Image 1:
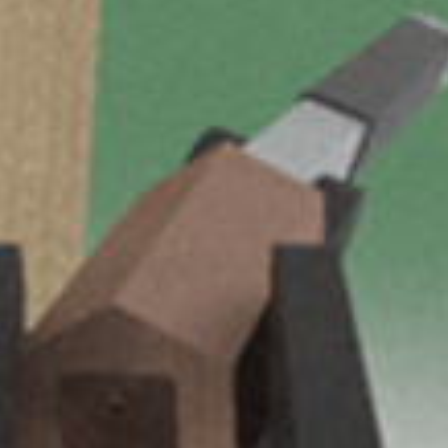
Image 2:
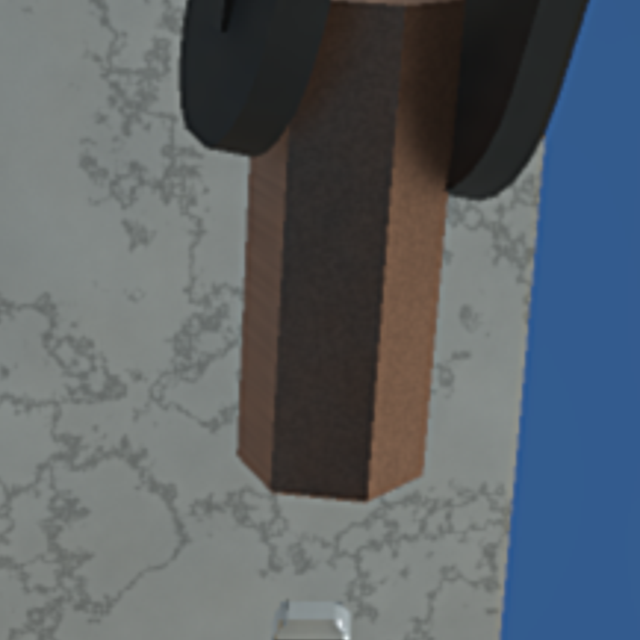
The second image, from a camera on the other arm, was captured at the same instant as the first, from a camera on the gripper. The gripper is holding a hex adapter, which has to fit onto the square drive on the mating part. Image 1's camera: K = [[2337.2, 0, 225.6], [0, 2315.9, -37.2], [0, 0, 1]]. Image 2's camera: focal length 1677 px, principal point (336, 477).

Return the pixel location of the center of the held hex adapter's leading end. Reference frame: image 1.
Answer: (233, 241)
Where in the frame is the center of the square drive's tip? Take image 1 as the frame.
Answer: (243, 213)
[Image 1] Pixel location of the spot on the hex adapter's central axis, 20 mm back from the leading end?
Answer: (179, 331)
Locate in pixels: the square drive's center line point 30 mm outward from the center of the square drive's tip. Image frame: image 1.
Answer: (152, 295)
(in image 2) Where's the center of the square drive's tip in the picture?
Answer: (311, 610)
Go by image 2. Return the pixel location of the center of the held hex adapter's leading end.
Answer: (329, 468)
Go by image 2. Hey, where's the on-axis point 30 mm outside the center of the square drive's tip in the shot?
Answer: (309, 250)
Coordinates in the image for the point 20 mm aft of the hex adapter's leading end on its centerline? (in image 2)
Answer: (345, 226)
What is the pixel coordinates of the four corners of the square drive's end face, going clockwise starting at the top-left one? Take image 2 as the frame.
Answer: (280, 599), (342, 599), (342, 623), (278, 623)
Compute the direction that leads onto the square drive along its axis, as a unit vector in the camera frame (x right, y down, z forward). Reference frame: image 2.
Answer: [0.00, 0.95, 0.31]
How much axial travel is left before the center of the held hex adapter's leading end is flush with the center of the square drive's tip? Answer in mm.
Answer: 12 mm
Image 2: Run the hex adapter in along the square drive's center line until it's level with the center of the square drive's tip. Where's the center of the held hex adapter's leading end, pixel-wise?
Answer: (329, 607)
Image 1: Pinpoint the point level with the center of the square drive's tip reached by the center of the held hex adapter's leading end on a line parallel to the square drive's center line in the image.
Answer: (265, 212)
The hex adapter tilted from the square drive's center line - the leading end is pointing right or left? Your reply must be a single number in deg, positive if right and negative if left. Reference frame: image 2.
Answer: -4
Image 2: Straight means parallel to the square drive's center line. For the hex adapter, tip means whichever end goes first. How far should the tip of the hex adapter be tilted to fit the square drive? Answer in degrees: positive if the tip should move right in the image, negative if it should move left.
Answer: +4°
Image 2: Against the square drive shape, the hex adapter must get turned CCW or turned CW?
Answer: CW
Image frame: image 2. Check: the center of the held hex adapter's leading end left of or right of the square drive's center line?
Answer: right
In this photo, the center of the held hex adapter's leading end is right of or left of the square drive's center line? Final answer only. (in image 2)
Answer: right
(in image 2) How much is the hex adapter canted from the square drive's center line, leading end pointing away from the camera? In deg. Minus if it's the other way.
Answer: 5
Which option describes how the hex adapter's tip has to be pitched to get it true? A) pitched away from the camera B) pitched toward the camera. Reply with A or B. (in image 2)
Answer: B
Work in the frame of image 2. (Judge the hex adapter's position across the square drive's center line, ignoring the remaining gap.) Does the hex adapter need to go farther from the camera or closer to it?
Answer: Closer to the camera, by 1 mm.
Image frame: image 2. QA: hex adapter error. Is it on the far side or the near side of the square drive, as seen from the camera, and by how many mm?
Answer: Far side, 1 mm
